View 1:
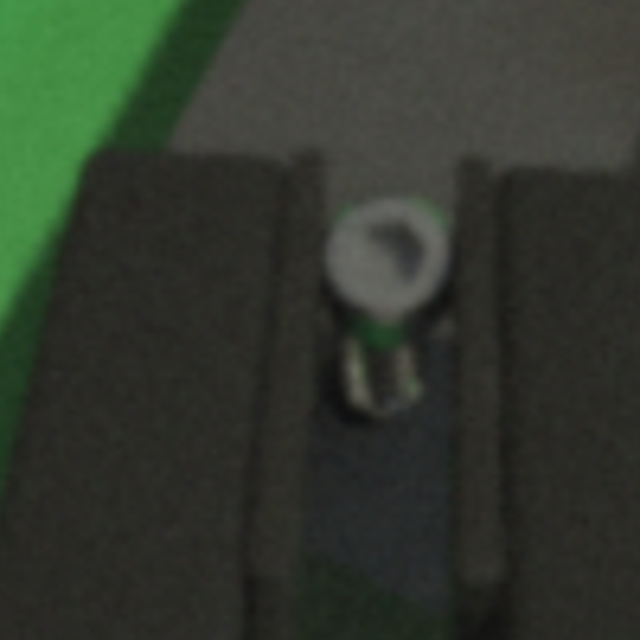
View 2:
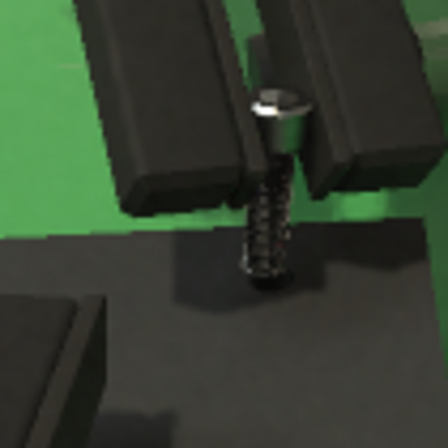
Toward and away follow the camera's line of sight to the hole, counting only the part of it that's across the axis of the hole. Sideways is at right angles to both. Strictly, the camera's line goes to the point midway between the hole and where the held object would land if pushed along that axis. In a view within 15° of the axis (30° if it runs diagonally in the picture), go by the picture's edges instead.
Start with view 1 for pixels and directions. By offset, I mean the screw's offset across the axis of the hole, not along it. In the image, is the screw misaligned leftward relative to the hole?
No

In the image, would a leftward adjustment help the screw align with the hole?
Yes

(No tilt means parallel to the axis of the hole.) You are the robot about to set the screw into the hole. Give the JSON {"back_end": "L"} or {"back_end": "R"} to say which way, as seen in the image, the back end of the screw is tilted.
{"back_end": "L"}

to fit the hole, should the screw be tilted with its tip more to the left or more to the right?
left

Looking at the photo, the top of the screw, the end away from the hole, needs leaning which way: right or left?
right

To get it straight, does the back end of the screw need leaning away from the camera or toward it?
Away from the camera

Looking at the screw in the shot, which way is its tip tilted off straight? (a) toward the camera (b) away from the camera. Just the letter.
b
